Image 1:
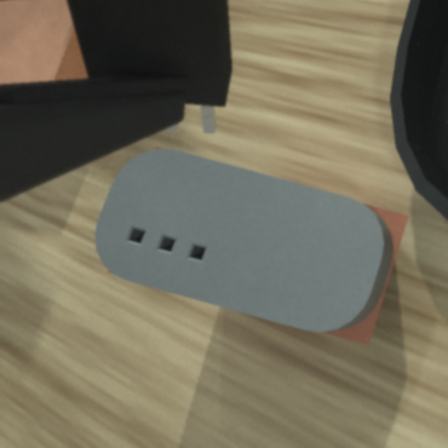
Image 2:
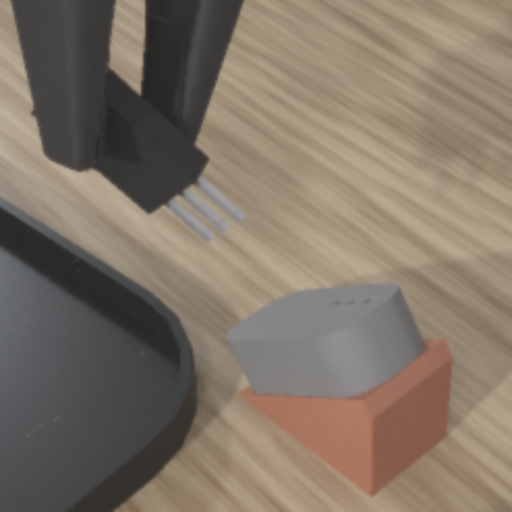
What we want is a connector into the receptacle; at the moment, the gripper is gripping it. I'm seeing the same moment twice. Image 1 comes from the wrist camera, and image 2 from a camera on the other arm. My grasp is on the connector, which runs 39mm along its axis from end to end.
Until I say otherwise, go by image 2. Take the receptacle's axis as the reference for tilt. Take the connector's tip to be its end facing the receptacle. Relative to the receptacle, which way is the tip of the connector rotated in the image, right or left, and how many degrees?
Right, 21 degrees
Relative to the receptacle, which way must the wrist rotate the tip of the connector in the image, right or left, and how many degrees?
Left, 21 degrees
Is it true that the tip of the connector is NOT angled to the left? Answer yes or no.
yes
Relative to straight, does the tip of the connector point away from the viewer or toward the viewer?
away
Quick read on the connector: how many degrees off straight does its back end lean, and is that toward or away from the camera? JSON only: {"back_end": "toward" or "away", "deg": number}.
{"back_end": "toward", "deg": 7}
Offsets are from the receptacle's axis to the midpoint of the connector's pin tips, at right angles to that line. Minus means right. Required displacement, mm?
-15.4 mm
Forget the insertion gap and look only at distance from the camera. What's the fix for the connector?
Move it away from the camera.
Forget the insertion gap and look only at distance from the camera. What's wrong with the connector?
Too close to the camera.
